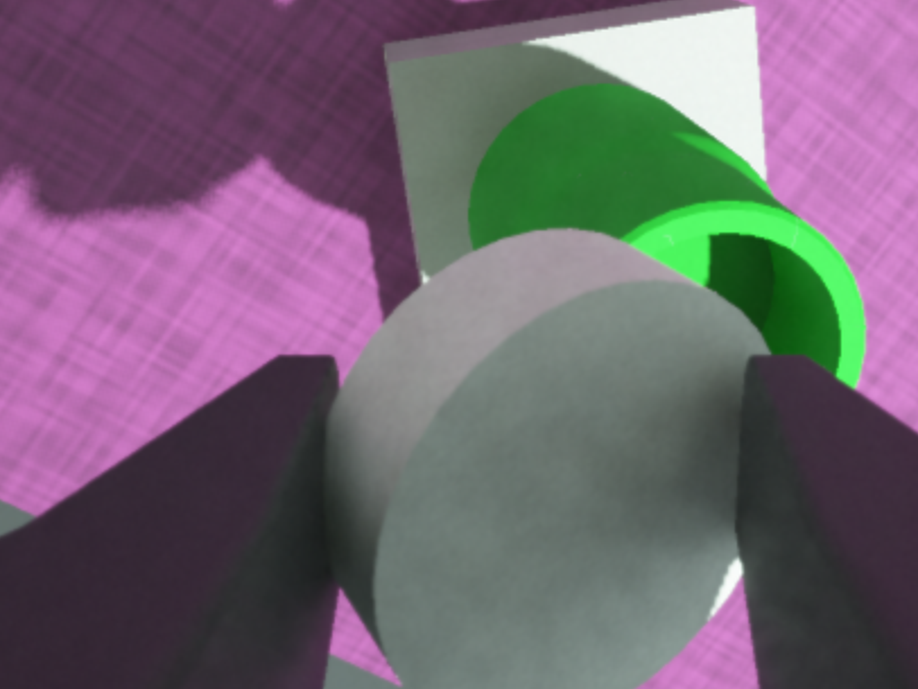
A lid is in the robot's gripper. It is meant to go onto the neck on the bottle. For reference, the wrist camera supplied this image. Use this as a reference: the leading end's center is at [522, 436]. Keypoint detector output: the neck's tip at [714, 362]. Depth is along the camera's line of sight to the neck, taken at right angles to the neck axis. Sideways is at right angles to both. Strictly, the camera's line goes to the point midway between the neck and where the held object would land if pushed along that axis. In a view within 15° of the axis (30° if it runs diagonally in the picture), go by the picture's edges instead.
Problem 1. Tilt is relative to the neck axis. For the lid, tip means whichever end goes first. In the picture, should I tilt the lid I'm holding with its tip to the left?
No
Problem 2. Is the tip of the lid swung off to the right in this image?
No.
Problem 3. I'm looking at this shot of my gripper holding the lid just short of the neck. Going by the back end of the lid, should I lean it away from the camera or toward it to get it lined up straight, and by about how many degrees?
Toward the camera, 11°
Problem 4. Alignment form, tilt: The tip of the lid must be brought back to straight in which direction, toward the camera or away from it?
The tip must be brought back 11° away from the camera.
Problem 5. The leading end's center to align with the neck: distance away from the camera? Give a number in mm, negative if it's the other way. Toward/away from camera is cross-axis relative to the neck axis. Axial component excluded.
12.9
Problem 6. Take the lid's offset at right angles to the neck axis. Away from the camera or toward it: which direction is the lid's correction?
Away from the camera.
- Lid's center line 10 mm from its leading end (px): [585, 496]
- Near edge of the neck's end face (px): [645, 233]
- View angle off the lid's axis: 43°
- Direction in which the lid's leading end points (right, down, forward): [-0.52, -0.23, 0.82]
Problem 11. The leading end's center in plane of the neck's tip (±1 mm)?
No
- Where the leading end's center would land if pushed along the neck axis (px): [495, 361]
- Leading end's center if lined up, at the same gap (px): [769, 433]
